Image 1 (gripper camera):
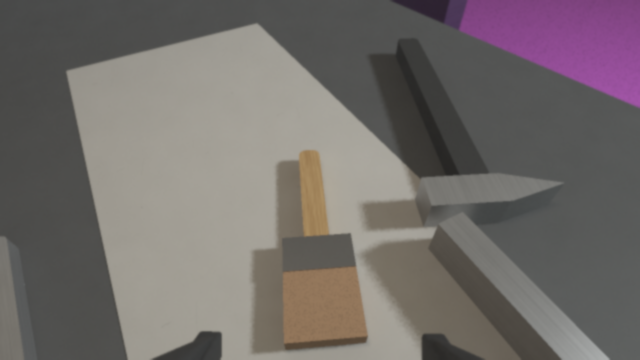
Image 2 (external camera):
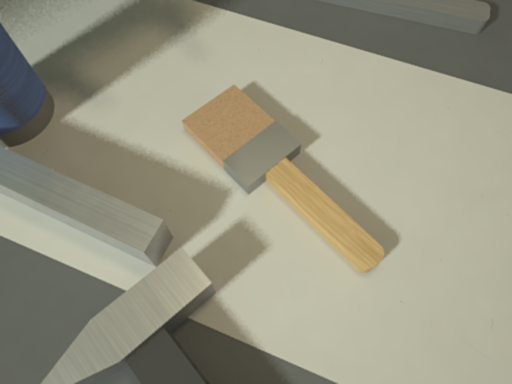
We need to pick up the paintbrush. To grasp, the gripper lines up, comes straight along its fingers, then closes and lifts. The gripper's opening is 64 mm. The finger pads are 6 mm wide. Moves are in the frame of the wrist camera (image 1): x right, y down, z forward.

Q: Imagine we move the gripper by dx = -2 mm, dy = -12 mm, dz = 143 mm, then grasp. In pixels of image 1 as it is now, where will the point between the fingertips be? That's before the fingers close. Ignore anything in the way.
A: [317, 236]

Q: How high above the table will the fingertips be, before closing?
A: 9 mm

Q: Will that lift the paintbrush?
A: Yes
